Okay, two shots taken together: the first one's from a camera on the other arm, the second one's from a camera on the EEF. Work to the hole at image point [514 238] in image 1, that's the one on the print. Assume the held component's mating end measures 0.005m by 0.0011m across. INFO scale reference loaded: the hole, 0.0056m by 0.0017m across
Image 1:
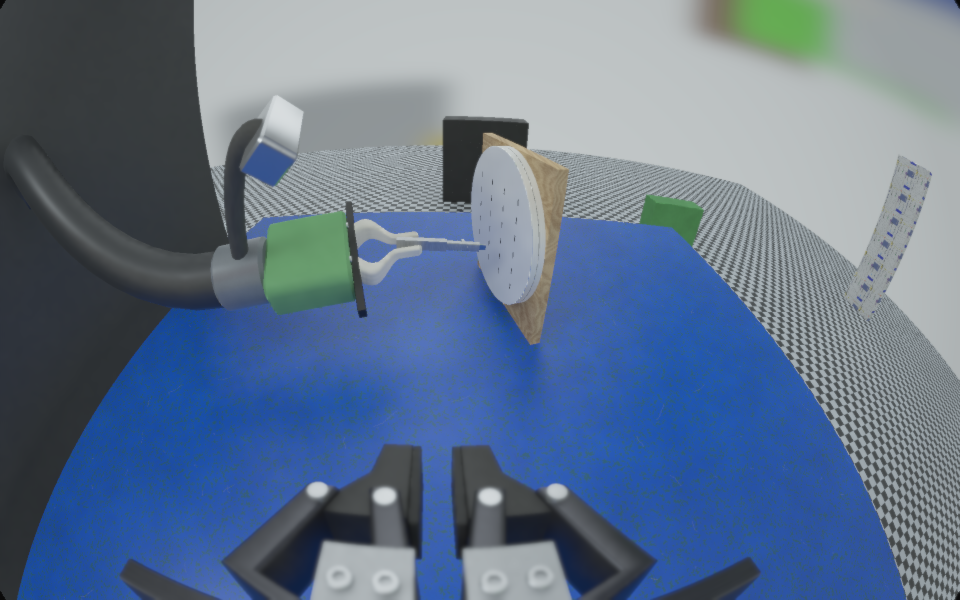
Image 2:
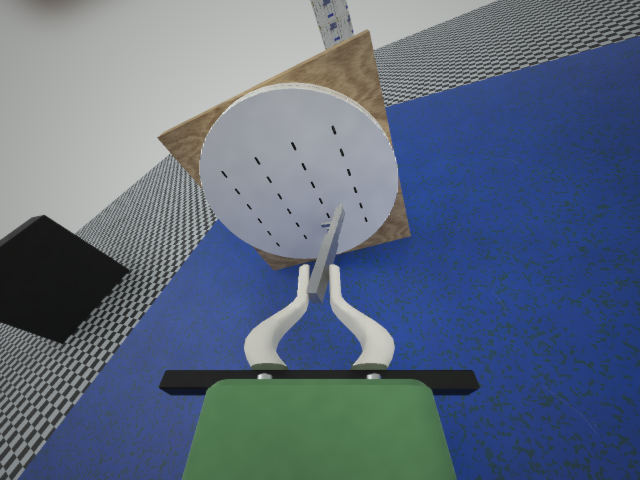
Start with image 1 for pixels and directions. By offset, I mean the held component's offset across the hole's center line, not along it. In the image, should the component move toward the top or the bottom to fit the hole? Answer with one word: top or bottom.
top

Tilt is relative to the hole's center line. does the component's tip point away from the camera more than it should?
no

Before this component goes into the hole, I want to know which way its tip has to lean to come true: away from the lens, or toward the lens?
Away from the lens

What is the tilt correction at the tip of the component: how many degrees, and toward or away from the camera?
9° away from the camera

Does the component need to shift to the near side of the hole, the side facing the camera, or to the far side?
near

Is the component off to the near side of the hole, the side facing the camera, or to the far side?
far

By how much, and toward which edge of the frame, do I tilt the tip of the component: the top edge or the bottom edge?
10° toward the top edge
